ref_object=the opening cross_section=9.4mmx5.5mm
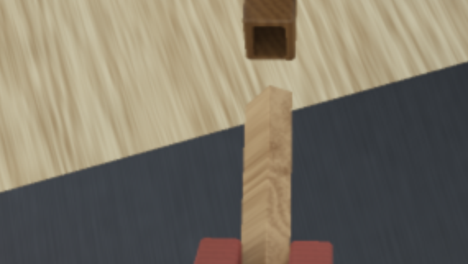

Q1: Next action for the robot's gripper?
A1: Twist the grasped insert 31 degrees counterclockwise, as seen from its back end. Move the grasped insert 0.0039 m towards the camera. Then slide it straight in.
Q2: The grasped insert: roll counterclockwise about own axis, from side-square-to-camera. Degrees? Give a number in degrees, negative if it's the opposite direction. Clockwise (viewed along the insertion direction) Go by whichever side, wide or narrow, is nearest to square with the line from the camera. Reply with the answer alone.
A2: -29
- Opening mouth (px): x=269, y=41
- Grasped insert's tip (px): x=268, y=99
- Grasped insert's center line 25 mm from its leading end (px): x=265, y=241
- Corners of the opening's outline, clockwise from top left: x=251, y=25, x=285, y=26, x=286, y=57, x=253, y=56
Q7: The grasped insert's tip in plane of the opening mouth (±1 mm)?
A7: No
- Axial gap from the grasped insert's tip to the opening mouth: 0.0085 m
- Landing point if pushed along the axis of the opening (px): x=270, y=54
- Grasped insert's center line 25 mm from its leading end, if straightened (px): x=262, y=241
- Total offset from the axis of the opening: 0.0039 m
